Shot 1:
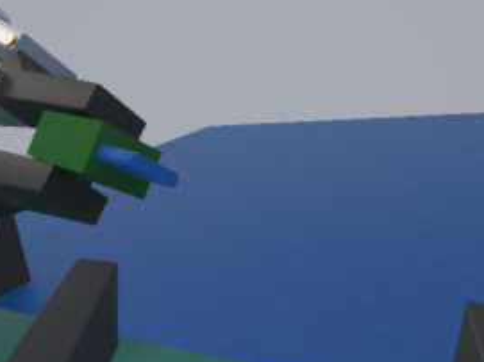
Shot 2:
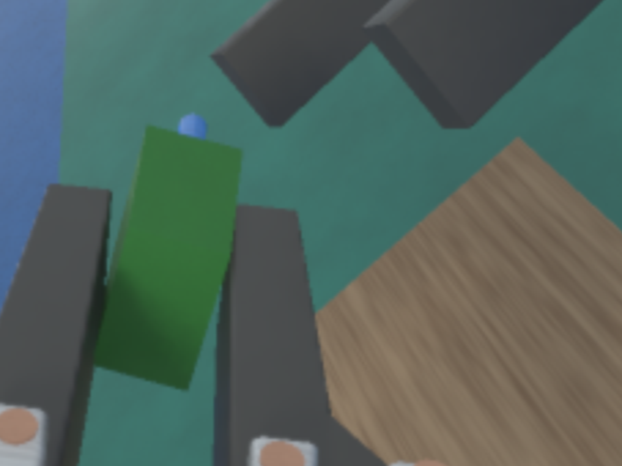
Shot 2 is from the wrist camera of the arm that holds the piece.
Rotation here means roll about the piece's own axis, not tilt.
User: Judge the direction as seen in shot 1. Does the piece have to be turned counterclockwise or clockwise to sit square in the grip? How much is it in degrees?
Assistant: Clockwise, 9°
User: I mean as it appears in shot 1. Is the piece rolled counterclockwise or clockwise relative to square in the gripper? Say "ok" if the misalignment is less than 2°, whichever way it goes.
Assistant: Counterclockwise
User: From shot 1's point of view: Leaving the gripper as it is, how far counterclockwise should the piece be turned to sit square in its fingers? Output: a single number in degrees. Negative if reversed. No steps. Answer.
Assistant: -9
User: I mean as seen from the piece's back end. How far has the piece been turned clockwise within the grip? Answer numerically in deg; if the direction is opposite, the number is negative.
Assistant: 9
